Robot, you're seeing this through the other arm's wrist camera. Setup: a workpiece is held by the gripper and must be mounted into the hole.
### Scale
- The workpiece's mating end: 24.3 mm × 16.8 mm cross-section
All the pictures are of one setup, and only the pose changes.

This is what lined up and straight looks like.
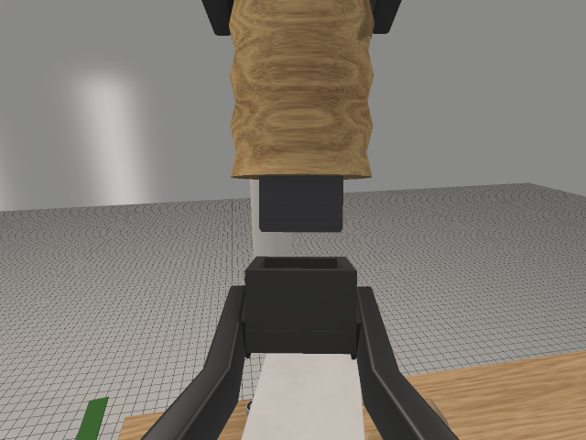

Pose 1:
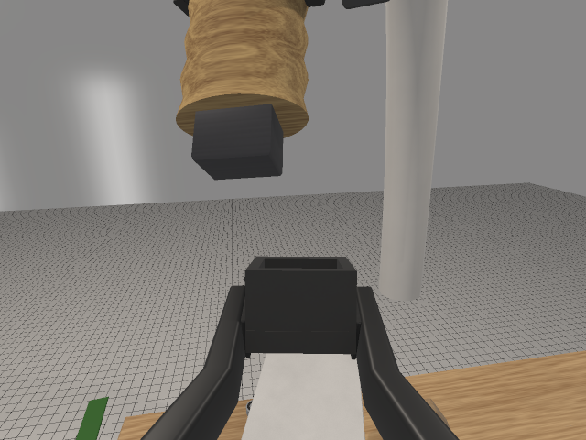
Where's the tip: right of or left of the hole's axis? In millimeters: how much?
19.4 mm left

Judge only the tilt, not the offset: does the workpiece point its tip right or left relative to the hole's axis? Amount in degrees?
2° left

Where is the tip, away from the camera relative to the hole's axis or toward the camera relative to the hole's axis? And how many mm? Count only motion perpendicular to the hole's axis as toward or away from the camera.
2.3 mm away

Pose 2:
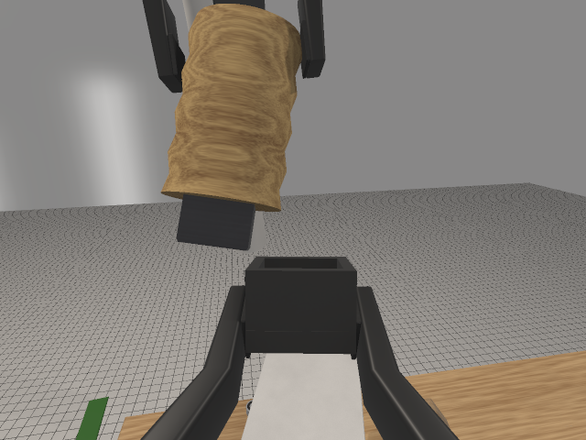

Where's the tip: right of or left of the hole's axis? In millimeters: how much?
28.8 mm left

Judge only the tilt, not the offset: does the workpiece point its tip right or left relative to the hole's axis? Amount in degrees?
9° left

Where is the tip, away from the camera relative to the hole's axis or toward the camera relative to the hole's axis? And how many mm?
19.5 mm away

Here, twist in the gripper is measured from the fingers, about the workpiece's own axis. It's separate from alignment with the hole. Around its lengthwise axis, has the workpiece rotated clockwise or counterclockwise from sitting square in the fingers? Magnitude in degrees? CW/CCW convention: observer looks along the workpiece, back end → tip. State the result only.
2° counterclockwise

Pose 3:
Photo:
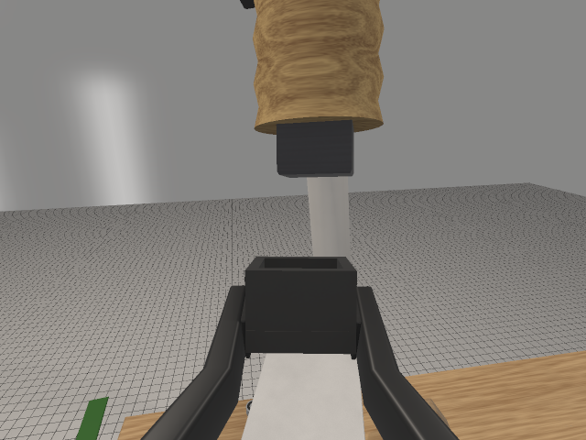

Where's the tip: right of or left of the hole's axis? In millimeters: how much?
5.3 mm right

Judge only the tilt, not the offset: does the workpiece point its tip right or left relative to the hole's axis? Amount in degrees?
1° right

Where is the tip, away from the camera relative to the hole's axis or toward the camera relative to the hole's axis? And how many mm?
11.2 mm away

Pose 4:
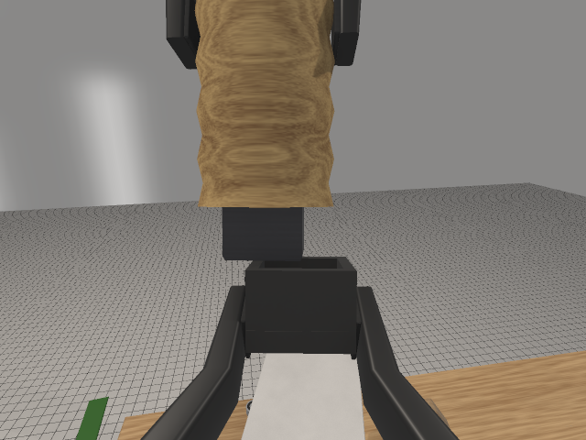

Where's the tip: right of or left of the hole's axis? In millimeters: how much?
11.2 mm left

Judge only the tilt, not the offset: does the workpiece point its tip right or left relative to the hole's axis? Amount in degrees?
0°

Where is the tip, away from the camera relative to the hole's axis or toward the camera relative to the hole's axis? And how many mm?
4.1 mm away

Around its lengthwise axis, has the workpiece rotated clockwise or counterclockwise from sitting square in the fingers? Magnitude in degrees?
0°

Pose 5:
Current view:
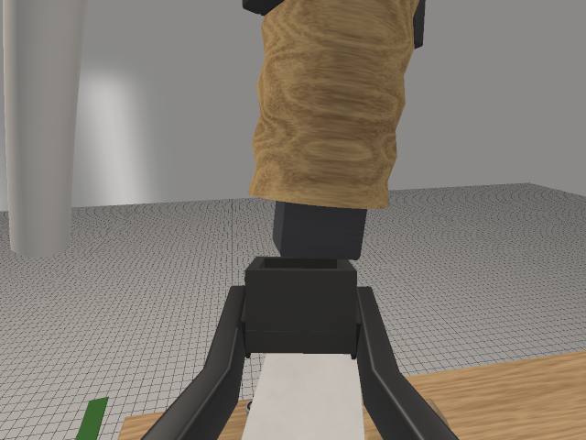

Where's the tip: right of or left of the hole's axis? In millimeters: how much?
4.0 mm right

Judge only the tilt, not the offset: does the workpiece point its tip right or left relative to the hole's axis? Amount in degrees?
6° left

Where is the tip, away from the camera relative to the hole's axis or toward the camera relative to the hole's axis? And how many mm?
0.4 mm toward

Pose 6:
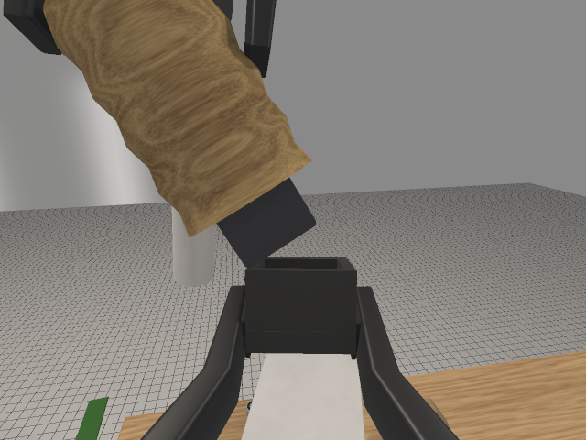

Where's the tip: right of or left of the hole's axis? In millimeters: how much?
6.7 mm left

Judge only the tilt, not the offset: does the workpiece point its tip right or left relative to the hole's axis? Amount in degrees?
31° right

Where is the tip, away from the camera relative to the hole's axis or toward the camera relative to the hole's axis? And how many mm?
0.7 mm toward

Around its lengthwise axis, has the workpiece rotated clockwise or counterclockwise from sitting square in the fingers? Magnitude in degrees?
1° counterclockwise

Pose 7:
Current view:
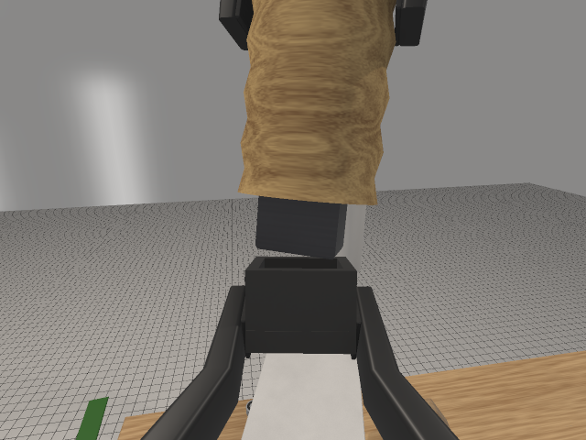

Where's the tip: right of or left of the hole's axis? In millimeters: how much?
0.0 mm

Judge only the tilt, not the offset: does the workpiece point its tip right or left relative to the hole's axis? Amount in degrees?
5° left

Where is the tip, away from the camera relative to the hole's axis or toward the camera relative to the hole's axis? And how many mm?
0.0 mm

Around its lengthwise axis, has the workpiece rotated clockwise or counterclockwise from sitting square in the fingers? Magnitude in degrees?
0°
